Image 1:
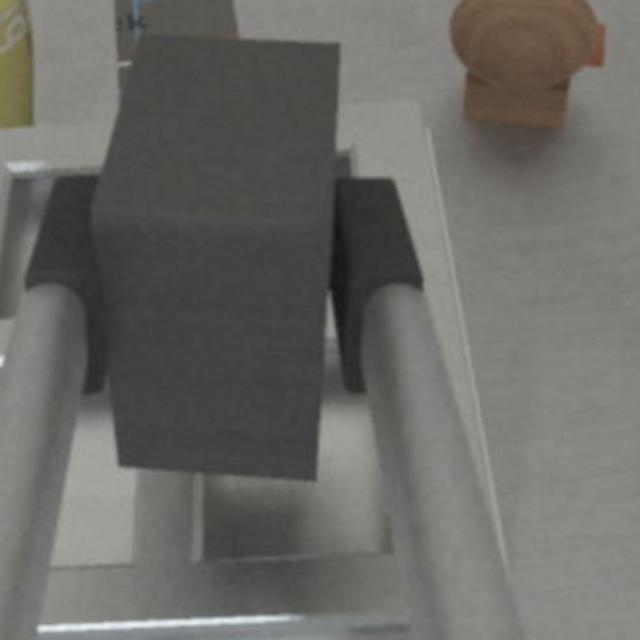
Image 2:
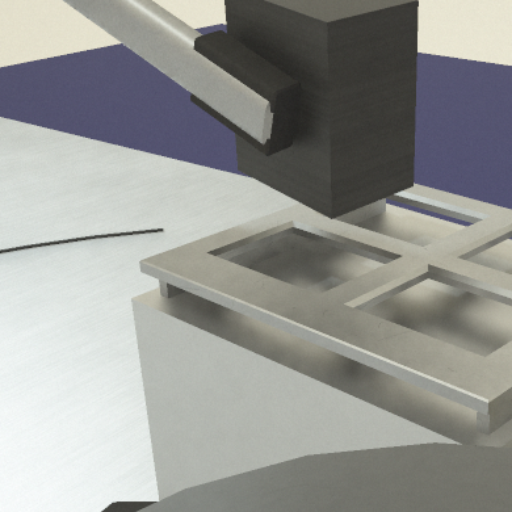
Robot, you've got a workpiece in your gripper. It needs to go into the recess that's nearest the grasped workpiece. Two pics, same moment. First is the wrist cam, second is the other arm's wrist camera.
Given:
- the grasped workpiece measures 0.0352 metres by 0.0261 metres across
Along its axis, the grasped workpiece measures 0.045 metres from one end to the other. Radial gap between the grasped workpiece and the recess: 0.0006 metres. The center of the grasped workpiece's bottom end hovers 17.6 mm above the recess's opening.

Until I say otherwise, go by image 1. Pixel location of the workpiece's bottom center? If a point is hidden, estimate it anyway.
[229, 373]
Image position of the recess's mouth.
[291, 441]
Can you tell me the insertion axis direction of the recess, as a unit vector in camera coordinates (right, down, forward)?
[0.09, 0.70, 0.71]
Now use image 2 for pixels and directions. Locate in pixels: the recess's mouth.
[304, 254]
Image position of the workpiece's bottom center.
[325, 178]
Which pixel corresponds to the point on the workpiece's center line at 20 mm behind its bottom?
[323, 99]
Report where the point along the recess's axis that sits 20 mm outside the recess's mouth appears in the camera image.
[300, 176]
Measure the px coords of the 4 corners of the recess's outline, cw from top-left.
[213, 252], [292, 222], [396, 256], [318, 291]
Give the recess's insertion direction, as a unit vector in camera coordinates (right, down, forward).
[-0.01, 0.89, 0.45]
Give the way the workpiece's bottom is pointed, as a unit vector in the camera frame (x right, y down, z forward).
[-0.04, 0.83, 0.55]
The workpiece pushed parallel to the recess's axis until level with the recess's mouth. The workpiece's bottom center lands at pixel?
[327, 245]
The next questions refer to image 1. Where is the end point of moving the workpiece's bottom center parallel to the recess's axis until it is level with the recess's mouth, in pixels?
[239, 443]
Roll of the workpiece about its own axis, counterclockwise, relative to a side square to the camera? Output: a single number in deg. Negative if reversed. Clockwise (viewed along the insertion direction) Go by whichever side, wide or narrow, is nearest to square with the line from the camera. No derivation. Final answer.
-6
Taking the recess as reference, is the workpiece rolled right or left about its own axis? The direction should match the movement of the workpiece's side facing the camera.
left
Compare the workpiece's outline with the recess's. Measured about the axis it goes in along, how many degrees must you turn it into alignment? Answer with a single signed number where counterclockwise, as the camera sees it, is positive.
+6 degrees
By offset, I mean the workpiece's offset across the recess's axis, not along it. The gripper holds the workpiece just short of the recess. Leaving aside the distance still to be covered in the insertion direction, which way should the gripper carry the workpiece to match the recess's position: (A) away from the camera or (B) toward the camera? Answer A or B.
B
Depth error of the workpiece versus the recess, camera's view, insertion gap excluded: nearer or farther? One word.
farther
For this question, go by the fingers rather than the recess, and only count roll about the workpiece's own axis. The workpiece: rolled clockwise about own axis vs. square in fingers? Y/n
yes
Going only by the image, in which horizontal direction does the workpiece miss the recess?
Leftward
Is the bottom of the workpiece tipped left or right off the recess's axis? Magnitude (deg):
5° left
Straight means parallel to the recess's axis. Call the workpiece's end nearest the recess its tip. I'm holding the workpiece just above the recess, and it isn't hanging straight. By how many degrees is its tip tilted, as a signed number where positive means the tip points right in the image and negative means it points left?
-5°
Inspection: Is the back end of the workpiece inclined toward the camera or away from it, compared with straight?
The back end is inclined 5° away from the camera.
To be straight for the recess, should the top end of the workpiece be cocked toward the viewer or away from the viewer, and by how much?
Toward the viewer, 5°
